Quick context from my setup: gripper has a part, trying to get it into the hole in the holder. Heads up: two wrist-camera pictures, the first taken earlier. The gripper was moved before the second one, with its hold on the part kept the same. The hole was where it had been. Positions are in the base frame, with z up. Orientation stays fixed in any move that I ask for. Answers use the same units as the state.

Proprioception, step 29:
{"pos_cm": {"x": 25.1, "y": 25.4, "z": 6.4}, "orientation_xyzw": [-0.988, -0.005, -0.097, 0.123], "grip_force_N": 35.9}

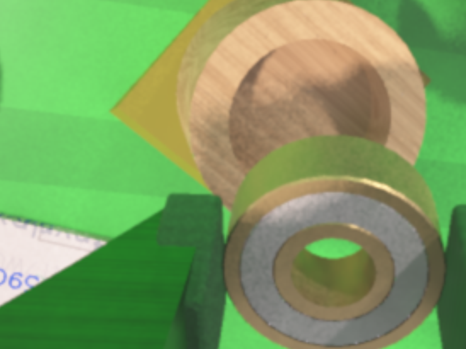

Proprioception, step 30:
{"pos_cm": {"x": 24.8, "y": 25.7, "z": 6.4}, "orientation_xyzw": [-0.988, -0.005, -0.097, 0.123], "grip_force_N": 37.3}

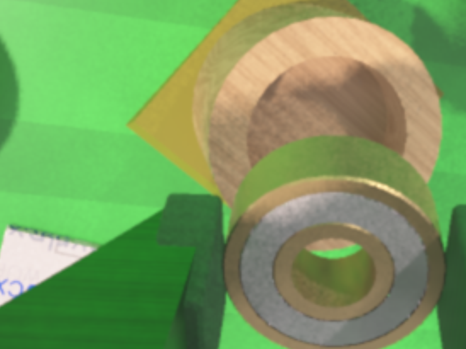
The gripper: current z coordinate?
6.4
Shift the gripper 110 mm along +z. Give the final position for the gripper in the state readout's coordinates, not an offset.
{"x": 24.8, "y": 25.7, "z": 17.4}
